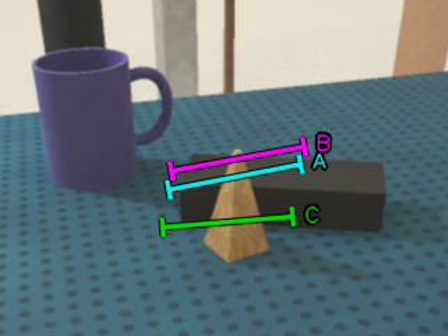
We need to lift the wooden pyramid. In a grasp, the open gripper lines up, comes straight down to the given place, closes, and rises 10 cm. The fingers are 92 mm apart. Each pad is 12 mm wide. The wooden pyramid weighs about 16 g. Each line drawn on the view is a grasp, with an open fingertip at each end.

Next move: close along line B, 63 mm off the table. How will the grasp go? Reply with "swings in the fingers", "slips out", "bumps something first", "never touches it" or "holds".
holds
